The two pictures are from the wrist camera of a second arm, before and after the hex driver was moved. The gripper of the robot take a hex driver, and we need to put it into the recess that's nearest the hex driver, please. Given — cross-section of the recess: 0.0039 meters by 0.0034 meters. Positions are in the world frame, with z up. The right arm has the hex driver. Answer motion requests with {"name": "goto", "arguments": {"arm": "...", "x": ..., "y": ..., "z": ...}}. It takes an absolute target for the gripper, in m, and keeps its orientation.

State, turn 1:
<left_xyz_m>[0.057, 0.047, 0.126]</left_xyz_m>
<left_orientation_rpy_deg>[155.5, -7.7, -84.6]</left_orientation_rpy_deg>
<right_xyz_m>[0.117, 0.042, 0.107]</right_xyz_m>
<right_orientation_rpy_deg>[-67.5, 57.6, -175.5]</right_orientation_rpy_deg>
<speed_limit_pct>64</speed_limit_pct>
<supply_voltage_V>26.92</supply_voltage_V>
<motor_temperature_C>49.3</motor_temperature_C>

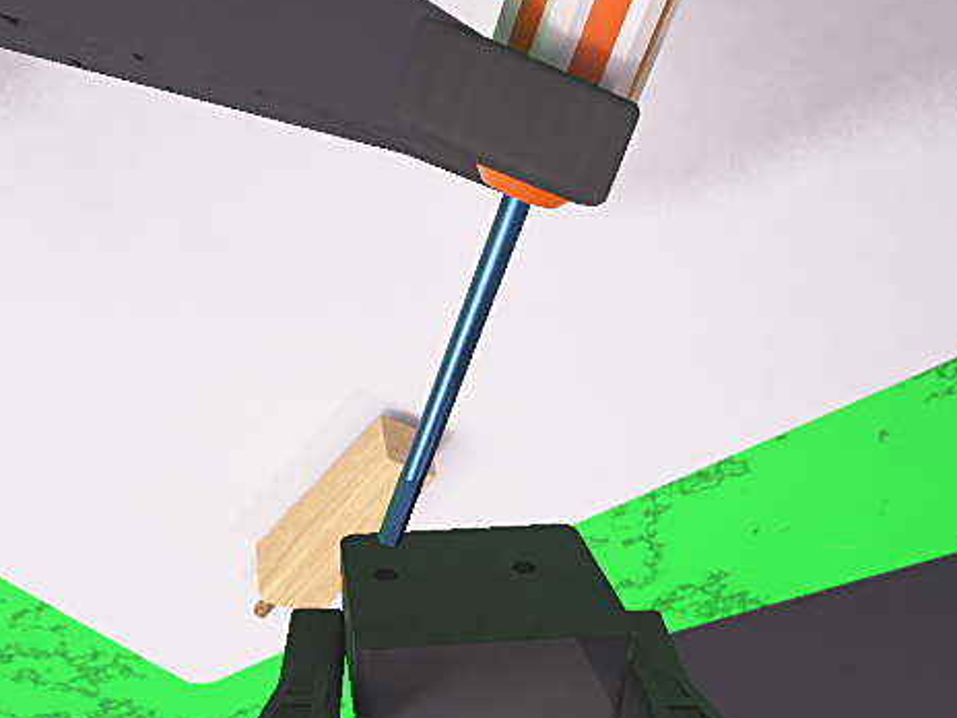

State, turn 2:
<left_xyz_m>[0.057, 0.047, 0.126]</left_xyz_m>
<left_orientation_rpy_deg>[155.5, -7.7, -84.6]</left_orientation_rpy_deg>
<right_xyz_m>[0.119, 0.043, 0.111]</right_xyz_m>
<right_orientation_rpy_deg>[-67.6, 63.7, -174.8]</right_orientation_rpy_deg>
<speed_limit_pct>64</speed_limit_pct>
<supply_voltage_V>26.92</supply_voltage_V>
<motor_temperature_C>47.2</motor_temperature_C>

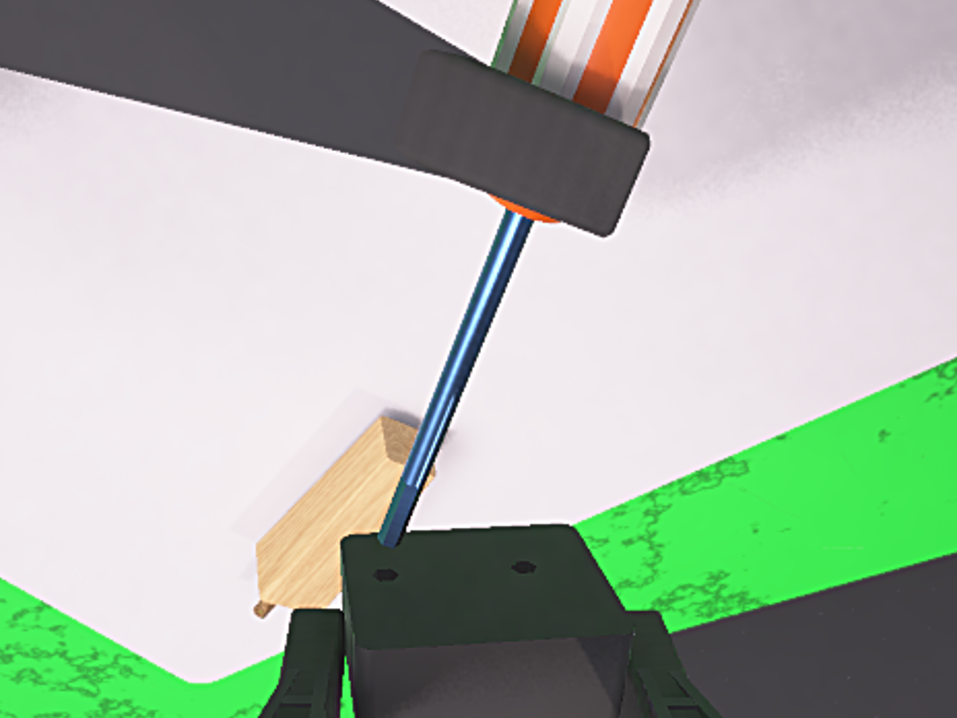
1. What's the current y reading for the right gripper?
0.043

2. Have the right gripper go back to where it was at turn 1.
{"name": "goto", "arguments": {"arm": "right", "x": 0.117, "y": 0.042, "z": 0.107}}
